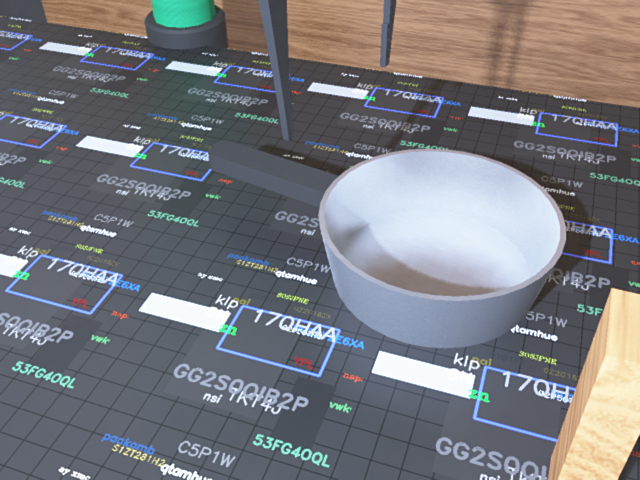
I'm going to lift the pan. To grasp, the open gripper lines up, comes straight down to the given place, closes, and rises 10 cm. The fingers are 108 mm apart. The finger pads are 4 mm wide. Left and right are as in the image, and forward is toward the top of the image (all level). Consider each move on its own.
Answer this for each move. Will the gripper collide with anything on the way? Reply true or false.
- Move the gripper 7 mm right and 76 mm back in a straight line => false
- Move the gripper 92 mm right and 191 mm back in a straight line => false
